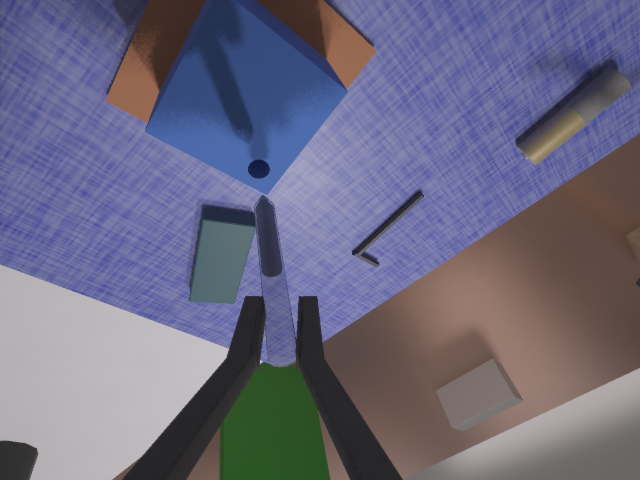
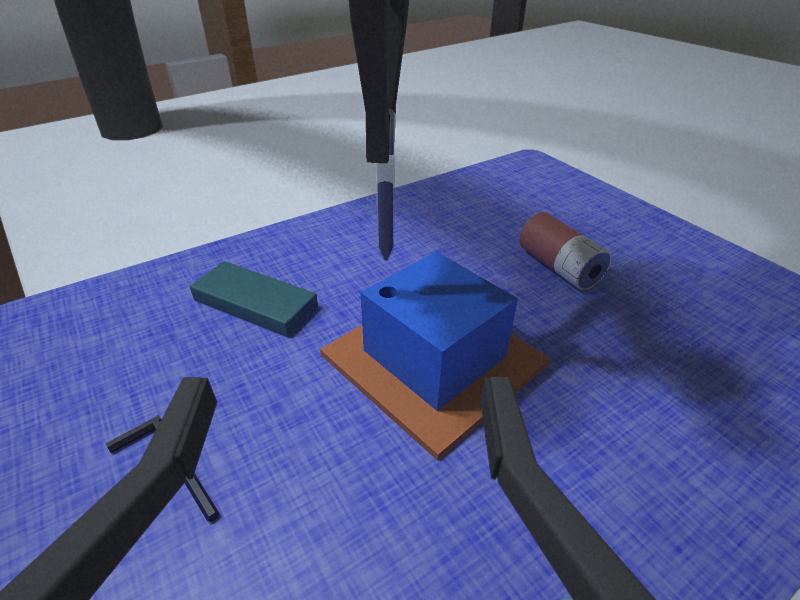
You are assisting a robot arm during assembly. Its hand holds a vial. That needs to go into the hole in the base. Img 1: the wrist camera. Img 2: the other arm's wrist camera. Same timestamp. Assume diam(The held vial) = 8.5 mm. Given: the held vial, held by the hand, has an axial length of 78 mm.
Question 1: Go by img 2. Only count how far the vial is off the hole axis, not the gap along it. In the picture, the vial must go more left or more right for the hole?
More right
